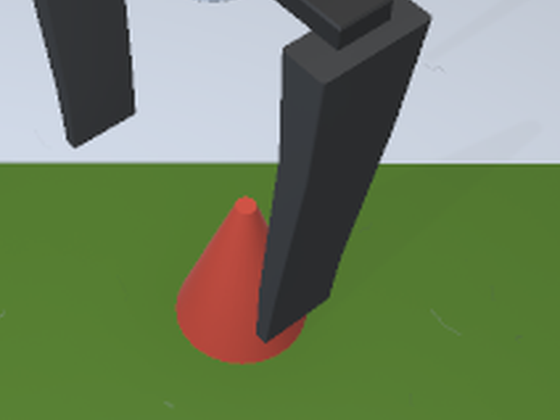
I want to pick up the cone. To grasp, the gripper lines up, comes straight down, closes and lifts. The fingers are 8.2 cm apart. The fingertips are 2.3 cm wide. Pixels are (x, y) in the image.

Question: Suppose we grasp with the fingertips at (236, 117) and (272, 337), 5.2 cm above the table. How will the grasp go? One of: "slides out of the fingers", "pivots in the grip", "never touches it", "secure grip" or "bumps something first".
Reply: secure grip
